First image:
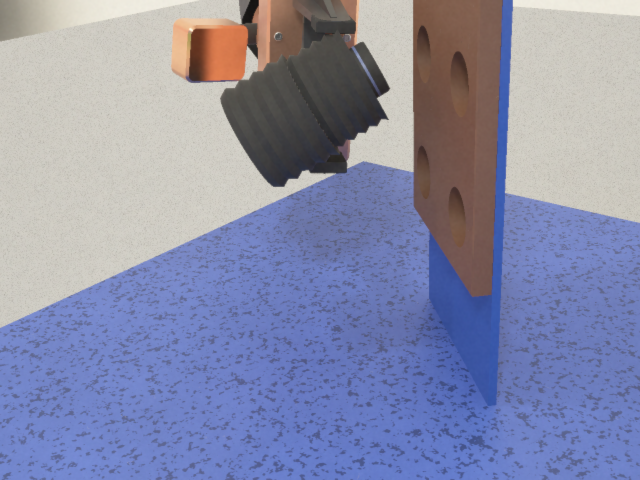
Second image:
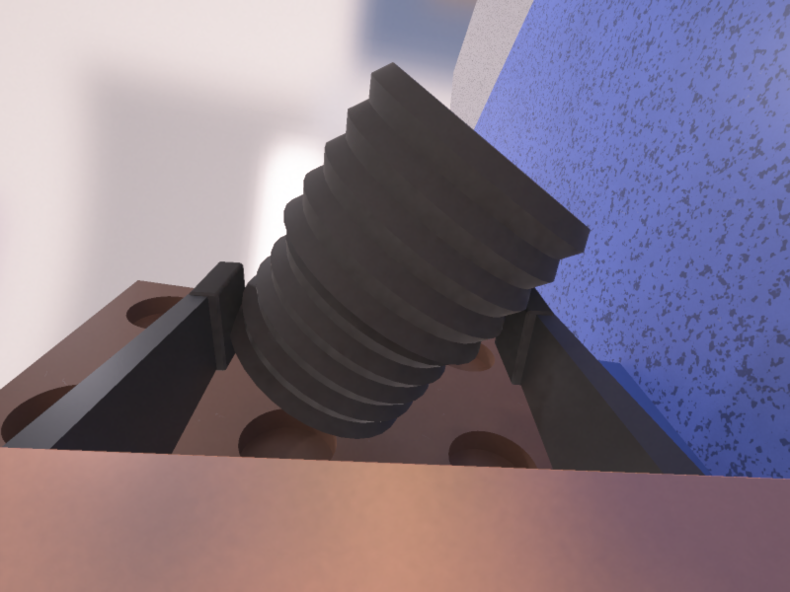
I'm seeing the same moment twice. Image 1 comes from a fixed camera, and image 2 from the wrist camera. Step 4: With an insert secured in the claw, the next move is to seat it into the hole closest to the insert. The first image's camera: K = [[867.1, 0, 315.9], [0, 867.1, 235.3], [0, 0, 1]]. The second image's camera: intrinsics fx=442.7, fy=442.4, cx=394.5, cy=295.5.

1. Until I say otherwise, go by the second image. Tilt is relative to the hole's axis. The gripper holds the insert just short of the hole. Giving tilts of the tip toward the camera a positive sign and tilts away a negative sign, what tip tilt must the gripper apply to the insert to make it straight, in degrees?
+6°

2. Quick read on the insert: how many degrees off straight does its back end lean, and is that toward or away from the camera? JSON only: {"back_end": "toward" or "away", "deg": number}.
{"back_end": "toward", "deg": 6}

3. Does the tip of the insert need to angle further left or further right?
Further right

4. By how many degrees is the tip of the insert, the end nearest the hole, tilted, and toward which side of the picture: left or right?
27° to the left

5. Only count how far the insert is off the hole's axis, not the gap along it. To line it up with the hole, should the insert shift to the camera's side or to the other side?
the camera's side

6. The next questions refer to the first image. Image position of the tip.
[376, 65]

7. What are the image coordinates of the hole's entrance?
[423, 54]

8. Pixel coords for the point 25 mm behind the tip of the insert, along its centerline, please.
[333, 91]

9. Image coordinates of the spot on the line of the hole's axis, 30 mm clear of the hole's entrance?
[364, 59]

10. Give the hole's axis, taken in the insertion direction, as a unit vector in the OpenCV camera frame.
[0.99, -0.10, 0.10]

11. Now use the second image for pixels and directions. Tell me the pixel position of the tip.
[307, 373]

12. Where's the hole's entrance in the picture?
[288, 440]

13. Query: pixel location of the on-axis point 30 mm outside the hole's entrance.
[295, 357]

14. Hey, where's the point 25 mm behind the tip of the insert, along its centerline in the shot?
[358, 310]

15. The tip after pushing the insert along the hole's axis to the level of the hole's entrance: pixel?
[300, 438]

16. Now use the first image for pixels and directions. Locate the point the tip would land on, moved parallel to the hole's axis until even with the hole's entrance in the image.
[424, 61]

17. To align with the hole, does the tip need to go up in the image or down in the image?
up

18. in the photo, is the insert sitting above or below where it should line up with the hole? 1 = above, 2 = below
2
